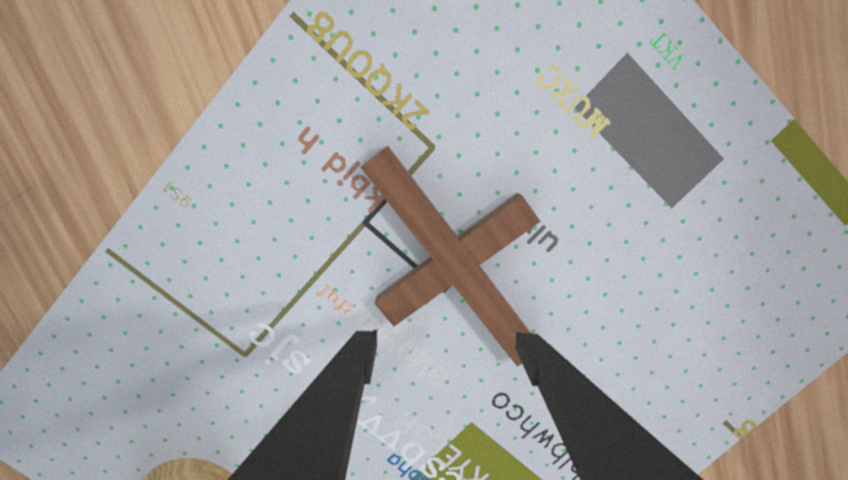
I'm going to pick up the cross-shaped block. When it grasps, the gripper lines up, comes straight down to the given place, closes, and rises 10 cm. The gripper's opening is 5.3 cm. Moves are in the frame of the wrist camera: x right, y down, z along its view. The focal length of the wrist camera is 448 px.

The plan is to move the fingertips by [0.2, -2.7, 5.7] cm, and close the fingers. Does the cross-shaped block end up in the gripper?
Yes

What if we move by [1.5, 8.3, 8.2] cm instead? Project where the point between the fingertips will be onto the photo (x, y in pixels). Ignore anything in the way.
[466, 451]

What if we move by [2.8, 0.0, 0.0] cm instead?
[520, 338]

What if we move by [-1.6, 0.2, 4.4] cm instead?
[409, 323]

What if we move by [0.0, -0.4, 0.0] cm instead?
[446, 328]
